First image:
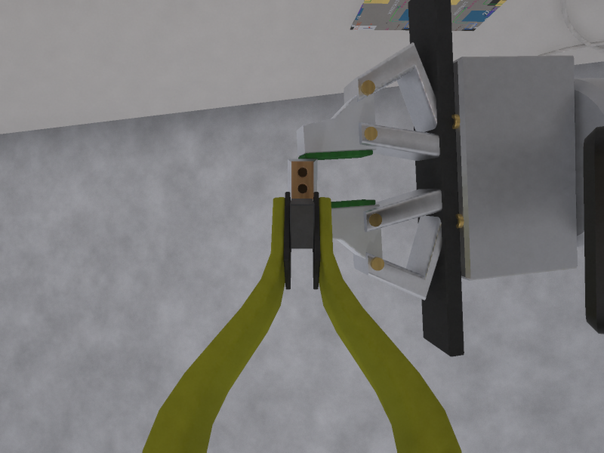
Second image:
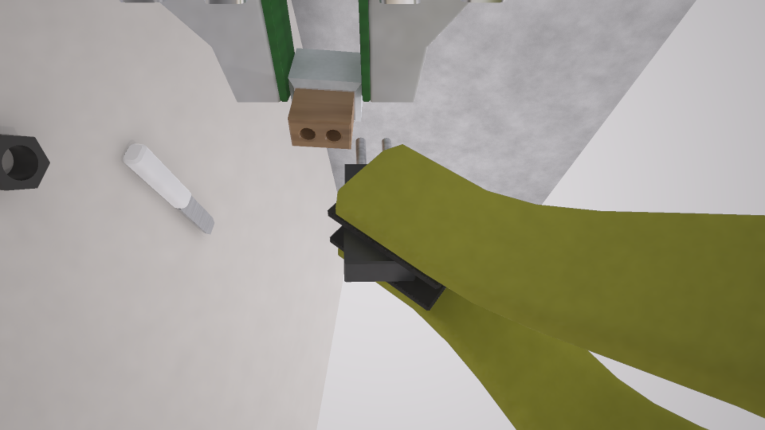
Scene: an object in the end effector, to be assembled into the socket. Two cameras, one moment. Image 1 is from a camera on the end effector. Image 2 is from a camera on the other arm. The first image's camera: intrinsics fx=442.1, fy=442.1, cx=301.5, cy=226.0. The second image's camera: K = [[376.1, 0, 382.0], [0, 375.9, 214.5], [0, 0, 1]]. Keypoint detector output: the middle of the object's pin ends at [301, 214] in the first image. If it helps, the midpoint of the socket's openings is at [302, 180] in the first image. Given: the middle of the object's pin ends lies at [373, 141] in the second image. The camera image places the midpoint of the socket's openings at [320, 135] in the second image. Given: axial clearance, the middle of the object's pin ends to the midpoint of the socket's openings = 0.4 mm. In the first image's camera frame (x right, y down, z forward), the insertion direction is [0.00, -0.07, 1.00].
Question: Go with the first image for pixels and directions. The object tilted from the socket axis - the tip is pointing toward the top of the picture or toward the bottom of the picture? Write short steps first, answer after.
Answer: Tip at [301, 214]
20 mm back along its center line: [302, 222]
If it were straight, that would be at [301, 217]
The difference has a component of 4.9 px toward the bottom of the picture
At about 3.73 px/mm, that's 4.9 / 3.73 = 1.3 mm
Its back end leans asin(1.3 / 20) = 4° that way, so its tip points toward the top of the picture
=> Up
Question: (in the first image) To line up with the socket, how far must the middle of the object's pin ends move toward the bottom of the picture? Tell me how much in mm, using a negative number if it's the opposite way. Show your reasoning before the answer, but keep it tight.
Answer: Tip at [301, 214], socket at [302, 180]
Gap along the axis ≈ 0.4 mm
Pushed straight in, it lands at [301, 214]
Its miss has a component of 33.6 px toward the bottom of the picture
Scale that way ≈ 3.2 px/mm
Offset = 33.6 / 3.2 = 10.5 mm
=> -10.5
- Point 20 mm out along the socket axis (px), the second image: [306, 217]
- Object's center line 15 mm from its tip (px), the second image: [376, 199]
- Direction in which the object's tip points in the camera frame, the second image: [-0.05, -0.79, 0.60]
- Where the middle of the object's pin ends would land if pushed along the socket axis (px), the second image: [373, 140]
